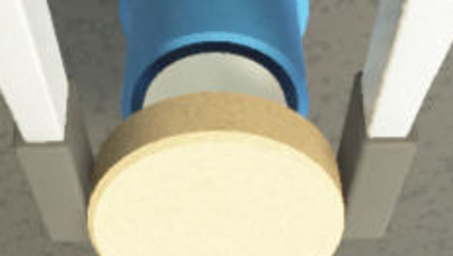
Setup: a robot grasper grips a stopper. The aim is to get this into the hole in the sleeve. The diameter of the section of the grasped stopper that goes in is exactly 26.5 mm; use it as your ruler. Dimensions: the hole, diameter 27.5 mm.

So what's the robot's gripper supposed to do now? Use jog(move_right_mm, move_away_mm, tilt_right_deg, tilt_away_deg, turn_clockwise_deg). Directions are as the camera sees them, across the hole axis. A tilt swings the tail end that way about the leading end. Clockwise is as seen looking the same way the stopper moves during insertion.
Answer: jog(0.0, 0.0, 0, 0, 0)
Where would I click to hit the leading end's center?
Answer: (214,110)
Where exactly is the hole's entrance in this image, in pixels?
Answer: (214,110)
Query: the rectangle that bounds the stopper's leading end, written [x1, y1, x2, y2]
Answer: [144, 53, 285, 161]
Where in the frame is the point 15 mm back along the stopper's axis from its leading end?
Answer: (215,175)
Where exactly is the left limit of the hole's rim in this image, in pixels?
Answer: (131,111)
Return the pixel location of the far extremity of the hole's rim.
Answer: (215,170)
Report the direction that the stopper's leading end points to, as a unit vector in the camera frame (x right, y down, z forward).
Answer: [0.00, -0.76, 0.65]
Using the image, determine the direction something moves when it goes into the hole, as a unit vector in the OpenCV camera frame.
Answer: [0.00, -0.76, 0.65]
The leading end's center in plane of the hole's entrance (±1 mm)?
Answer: Yes
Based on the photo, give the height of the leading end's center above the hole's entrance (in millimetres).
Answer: 0.2 mm
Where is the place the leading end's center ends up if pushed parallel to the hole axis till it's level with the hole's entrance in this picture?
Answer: (214,110)
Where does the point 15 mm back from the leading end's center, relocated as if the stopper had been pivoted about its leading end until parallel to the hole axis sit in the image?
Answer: (215,175)
